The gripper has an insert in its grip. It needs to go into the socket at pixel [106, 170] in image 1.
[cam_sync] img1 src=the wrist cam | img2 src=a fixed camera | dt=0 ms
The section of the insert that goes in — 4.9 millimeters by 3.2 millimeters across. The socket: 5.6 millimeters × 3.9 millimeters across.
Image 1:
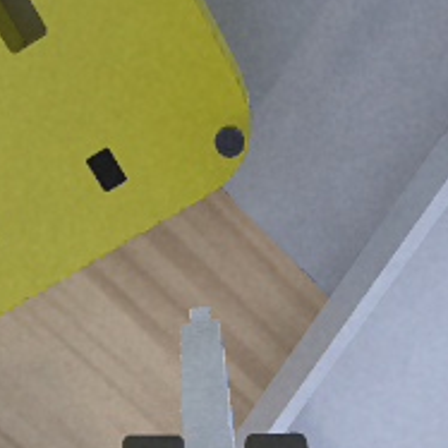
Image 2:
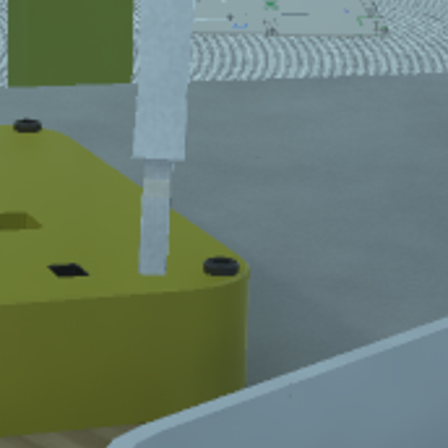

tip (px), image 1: (201, 321)
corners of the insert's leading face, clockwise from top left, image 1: (189, 308), (209, 305), (213, 334), (193, 337)
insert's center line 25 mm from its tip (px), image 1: (205, 375)
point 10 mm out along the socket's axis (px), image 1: (101, 185)
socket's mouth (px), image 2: (67, 270)
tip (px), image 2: (152, 269)
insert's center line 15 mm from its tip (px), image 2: (160, 142)
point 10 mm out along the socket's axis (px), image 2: (68, 194)
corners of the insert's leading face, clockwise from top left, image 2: (139, 264), (166, 265), (165, 275), (138, 274)
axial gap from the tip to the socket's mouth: 7.2 mm
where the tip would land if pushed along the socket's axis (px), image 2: (151, 329)
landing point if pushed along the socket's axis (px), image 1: (201, 306)

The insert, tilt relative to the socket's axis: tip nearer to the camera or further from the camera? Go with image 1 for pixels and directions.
further

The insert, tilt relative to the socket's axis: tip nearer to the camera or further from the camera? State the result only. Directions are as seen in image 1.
further

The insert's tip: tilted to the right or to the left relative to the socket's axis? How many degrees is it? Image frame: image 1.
1° left

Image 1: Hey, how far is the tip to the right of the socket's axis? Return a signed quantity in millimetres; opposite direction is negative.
+18.1

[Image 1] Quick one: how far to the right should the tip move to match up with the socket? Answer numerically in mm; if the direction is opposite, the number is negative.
-18.1

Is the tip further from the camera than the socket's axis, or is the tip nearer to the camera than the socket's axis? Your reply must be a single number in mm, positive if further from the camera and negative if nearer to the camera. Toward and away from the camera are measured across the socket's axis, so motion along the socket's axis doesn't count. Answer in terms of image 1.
+19.3

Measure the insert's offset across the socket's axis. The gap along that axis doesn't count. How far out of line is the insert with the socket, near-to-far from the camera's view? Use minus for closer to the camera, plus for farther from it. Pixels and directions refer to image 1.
+19.3 mm

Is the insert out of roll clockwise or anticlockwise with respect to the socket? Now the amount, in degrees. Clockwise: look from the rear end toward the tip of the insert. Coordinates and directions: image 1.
21° clockwise

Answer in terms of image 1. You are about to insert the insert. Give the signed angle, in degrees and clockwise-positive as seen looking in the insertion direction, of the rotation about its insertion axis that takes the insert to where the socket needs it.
-21°

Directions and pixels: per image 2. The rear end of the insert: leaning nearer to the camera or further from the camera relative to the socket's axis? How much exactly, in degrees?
2° further
